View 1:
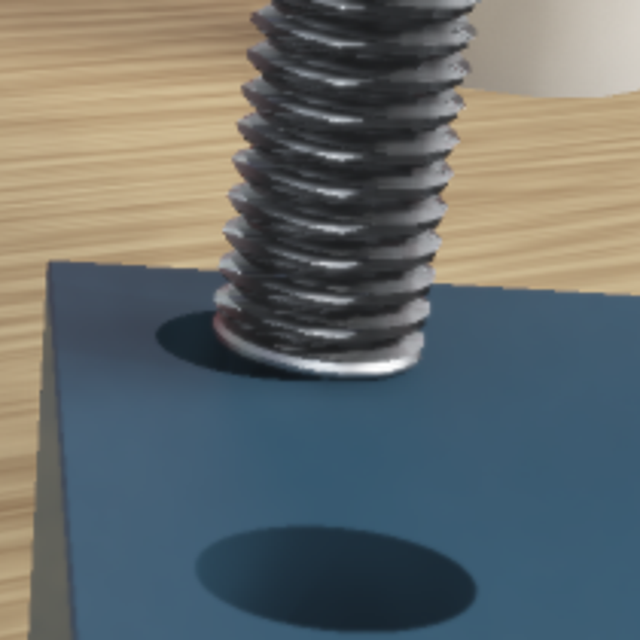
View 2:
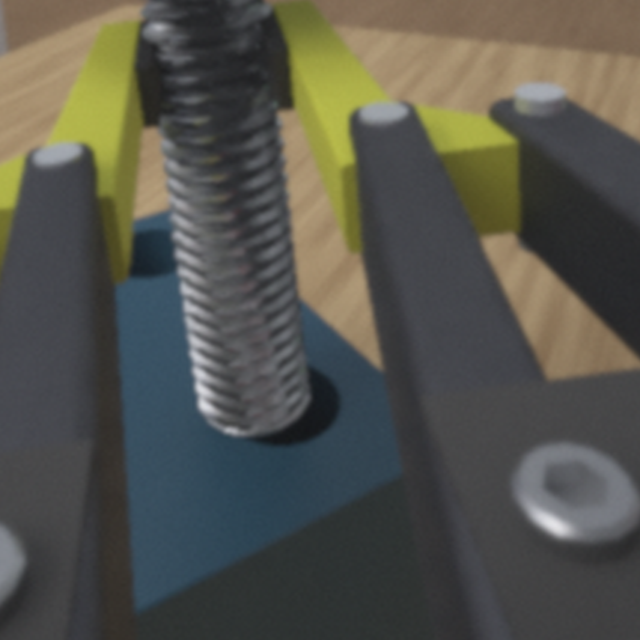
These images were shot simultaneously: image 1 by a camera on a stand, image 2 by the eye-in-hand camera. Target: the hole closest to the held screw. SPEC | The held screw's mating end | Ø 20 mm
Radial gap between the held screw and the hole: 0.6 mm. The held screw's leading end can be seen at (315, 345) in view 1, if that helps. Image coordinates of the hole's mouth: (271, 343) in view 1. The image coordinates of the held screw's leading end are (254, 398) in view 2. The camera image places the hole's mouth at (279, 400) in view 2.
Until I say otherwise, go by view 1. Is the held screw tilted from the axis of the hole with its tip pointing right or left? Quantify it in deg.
3° left
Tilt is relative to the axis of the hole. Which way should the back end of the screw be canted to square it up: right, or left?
It should be canted left.
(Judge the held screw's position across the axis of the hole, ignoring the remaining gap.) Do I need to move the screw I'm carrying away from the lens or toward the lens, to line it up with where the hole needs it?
I need to move it away from the lens.
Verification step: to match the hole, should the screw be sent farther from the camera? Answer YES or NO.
YES
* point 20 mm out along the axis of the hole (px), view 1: (288, 128)
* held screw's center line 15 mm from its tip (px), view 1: (339, 187)
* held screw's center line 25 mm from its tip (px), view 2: (238, 273)
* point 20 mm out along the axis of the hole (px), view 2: (275, 301)
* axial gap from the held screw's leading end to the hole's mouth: 1 mm
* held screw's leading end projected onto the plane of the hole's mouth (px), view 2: (254, 401)
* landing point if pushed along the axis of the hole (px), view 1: (315, 353)
